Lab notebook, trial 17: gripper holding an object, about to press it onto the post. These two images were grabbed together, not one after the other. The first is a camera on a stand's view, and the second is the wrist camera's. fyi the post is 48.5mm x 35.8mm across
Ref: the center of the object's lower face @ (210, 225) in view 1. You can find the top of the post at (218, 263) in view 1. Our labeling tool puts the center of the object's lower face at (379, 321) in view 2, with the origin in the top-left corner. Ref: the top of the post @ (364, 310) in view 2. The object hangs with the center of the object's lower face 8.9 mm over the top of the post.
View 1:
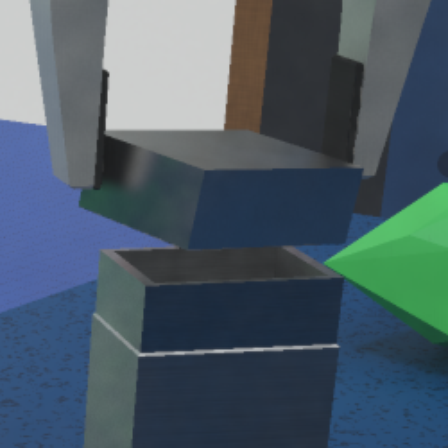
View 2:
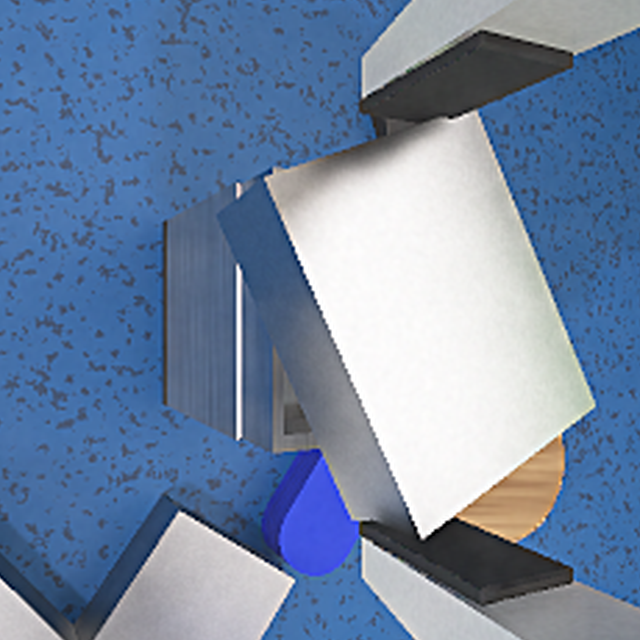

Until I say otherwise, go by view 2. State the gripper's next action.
Tilt the object's back end 6.9° down in the image, pivoting on its leading end. Turn it 23.2° clockwise, as seen from its back end. Shift the object 1.8 mm up in the image and 2.3 mm away from the camera. Then push it straight on.
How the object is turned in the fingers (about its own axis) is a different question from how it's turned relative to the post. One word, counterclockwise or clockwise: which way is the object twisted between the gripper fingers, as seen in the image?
counterclockwise
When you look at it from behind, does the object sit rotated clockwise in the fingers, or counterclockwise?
counterclockwise
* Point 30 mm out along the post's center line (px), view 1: (229, 139)
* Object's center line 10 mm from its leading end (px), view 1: (219, 185)
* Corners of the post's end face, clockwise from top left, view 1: (99, 249), (285, 242), (344, 277), (145, 285)
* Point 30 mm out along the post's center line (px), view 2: (470, 308)
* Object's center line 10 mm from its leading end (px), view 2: (414, 313)
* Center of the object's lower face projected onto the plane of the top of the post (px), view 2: (353, 321)
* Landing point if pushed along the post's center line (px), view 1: (207, 261)
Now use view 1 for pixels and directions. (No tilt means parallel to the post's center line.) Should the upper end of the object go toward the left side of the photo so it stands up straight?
Yes
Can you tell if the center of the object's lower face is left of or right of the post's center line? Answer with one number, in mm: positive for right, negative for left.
-2.6
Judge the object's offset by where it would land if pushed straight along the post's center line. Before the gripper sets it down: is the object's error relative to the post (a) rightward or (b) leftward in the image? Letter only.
b
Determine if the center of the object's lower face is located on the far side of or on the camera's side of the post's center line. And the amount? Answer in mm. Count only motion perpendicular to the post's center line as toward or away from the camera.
1.4 mm to the far side
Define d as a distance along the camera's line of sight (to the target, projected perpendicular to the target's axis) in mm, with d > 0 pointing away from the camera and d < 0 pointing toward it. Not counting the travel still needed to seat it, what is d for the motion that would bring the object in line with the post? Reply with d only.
-1.4
